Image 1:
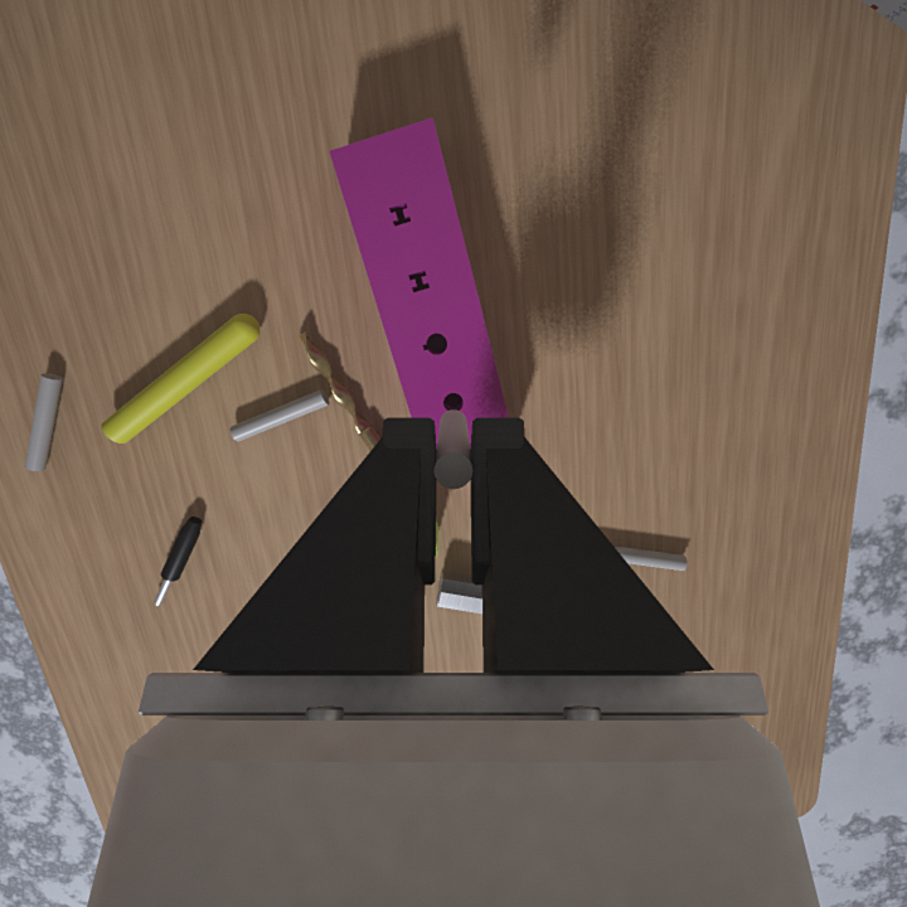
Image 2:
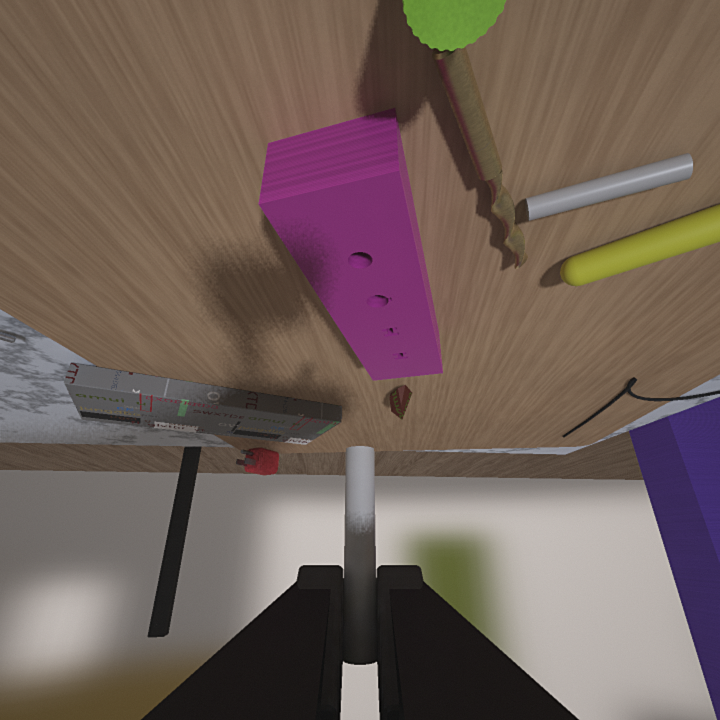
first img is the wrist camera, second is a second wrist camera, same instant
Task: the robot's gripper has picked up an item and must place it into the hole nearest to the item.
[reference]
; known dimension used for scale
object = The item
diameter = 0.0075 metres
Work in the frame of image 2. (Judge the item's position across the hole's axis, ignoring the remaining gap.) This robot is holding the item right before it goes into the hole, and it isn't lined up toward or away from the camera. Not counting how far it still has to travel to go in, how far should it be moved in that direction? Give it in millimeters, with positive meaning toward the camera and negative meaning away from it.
+4.3 mm
